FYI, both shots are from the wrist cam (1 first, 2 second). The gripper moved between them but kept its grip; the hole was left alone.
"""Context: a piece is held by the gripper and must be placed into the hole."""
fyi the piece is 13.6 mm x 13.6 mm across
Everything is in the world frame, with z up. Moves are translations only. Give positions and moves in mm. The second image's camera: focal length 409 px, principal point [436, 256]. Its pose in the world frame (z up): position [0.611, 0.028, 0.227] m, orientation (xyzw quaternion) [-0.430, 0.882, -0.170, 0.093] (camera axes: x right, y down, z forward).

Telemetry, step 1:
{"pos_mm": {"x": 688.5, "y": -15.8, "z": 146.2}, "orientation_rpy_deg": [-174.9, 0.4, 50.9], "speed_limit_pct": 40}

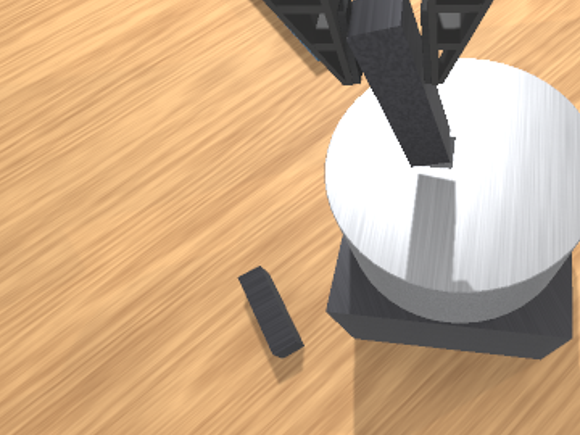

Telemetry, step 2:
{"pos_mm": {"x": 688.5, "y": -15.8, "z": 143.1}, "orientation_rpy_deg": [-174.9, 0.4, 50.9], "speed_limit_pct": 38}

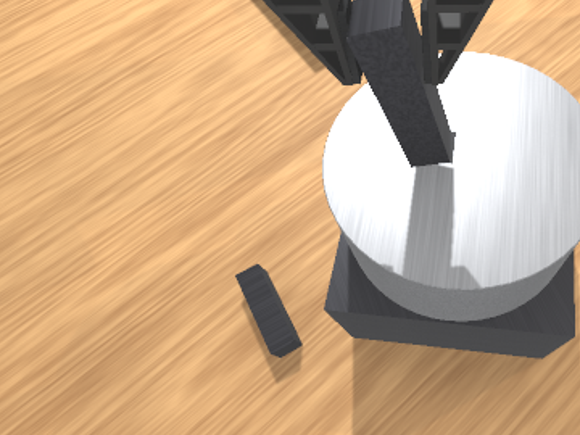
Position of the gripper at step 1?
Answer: {"x": 688.5, "y": -15.8, "z": 146.2}
